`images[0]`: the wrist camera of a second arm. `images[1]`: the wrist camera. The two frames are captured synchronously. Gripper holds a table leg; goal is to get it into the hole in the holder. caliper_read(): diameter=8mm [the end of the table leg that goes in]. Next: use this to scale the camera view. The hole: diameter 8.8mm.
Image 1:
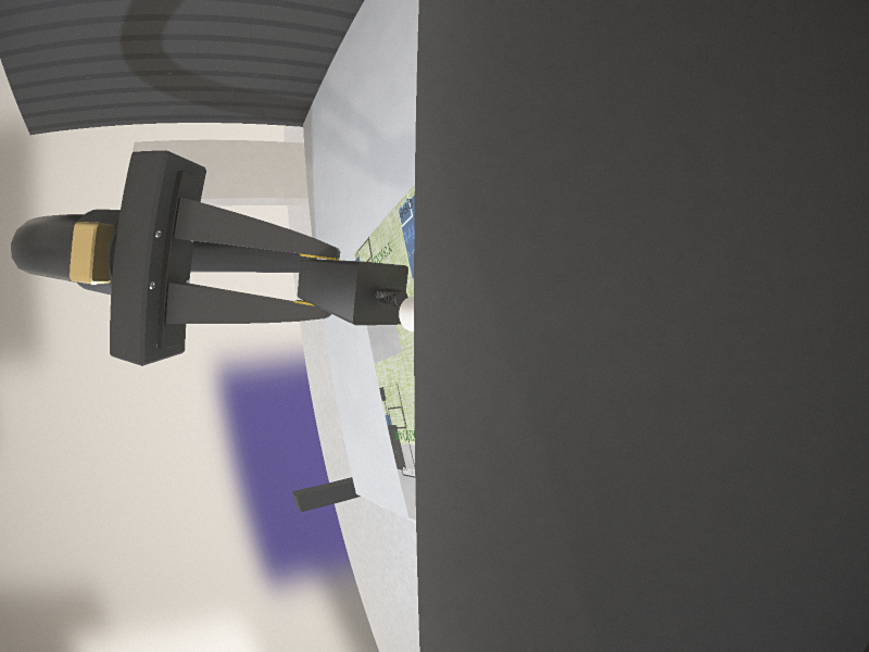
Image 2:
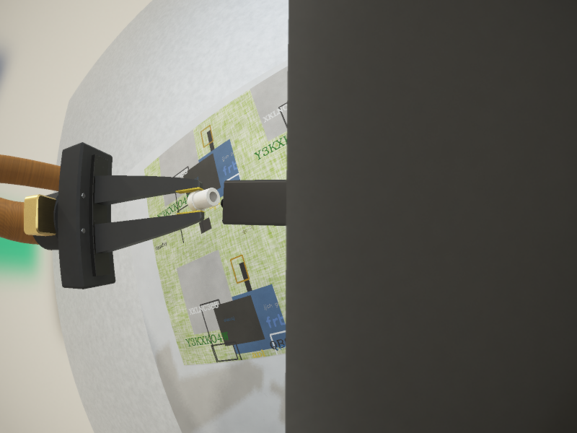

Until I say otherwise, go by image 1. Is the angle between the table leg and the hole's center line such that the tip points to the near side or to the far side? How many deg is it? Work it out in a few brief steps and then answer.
Tip at (402, 299)
50 mm back along its center line: (347, 286)
If it were straight, that would be at (350, 301)
The difference has a component of 2.8 px to the near side
At about 1.54 px/mm, that's 2.8 / 1.54 = 1.8 mm
Its tail end leans asin(1.8 / 50) = 2° that way, so its tip points to the far side
So: far side, 2°
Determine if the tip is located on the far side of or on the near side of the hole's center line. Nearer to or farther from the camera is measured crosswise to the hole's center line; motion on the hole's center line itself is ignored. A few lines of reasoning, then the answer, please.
Image 1: tip at (402, 299), hole at (412, 313)
Image 2: tip at (224, 203), hole at (213, 196)
Let g be the gap along the axis, d the offset away from image 1's camera, and s the offset downward in image 1
s ≈ -6.7 mm
In image 1 it looks 4.8 mm out along the axis: 0.61 g - 0.79 d - 0.02 s = 4.8
In image 2 it looks 6.8 mm out along the axis: 0.68 g + 0.7 d + 0.22 s = 6.8
Solving: g = 10.2 mm, d = 1.9 mm
So: far side
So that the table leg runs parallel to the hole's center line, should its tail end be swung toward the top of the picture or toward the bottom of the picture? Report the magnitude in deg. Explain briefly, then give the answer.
Tip at (402, 299)
50 mm back along its center line: (347, 286)
If it were straight, that would be at (350, 301)
The difference has a component of 15.4 px toward the top of the picture
At about 1.77 px/mm, that's 15.4 / 1.77 = 8.7 mm
Its tail end leans asin(8.7 / 50) = 10° that way, so its tip points toward the bottom of the picture
So: down, 10°
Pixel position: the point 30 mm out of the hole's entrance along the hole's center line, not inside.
(375, 313)
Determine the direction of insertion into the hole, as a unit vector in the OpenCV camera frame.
[0.66, 0.00, -0.75]
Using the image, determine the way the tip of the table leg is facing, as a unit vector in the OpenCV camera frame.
[0.68, 0.17, -0.71]
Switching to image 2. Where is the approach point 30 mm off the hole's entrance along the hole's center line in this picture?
(240, 189)
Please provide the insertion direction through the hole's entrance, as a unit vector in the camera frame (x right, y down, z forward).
[-0.84, 0.15, 0.52]
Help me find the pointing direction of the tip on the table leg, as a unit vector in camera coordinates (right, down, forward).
[-0.82, -0.02, 0.57]
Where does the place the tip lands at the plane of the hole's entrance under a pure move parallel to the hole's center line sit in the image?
(215, 205)
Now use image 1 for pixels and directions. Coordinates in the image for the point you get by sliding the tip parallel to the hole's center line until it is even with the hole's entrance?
(415, 298)
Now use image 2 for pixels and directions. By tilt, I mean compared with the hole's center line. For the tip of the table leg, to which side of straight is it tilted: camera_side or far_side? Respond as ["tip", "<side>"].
["tip", "far_side"]
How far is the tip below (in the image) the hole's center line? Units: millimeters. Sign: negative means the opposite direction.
7.0
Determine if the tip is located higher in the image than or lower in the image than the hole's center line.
lower
